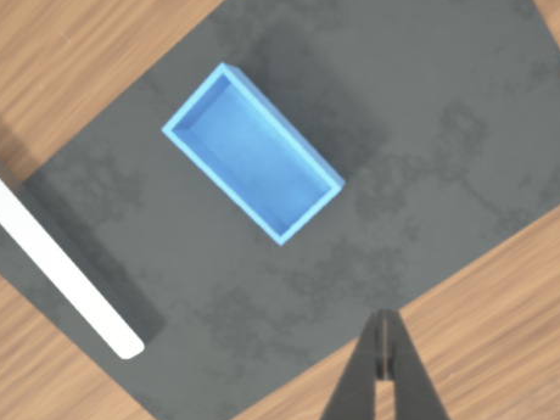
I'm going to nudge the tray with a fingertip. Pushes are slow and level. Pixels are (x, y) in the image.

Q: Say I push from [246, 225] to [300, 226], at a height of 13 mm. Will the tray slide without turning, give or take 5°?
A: No.
